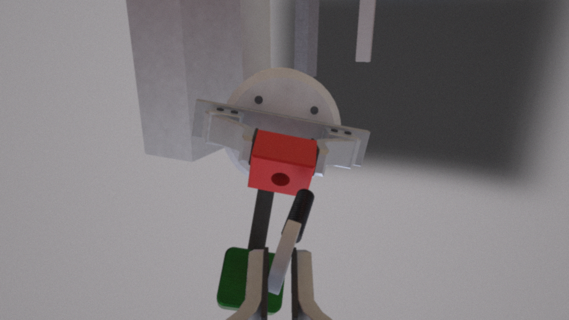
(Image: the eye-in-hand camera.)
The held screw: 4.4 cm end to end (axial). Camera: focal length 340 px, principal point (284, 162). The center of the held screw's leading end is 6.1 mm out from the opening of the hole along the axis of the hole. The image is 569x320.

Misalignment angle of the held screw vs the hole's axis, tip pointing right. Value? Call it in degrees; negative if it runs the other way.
10
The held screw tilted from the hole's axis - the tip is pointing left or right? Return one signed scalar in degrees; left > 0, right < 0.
-10
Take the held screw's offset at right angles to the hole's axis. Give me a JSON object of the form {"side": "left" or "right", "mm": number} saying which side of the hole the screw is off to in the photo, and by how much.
{"side": "right", "mm": 11.7}
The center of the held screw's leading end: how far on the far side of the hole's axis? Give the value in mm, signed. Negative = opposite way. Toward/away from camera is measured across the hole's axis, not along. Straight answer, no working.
1.3
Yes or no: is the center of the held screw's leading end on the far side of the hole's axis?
Yes
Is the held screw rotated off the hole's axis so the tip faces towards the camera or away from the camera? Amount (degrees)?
4 degrees away
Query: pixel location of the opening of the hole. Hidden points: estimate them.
(280, 179)
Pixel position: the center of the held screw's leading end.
(305, 195)
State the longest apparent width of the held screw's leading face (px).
18
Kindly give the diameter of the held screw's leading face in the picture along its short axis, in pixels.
13
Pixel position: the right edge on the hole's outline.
(289, 180)
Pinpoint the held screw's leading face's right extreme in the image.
(314, 197)
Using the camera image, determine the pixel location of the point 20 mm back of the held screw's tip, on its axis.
(293, 229)
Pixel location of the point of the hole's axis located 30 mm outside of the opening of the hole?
(270, 236)
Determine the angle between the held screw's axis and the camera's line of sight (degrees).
44
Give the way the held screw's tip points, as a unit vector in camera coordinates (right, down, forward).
[0.28, -0.58, 0.76]
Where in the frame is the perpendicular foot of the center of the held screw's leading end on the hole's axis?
(278, 189)
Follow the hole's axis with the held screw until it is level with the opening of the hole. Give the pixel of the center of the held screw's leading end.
(306, 184)
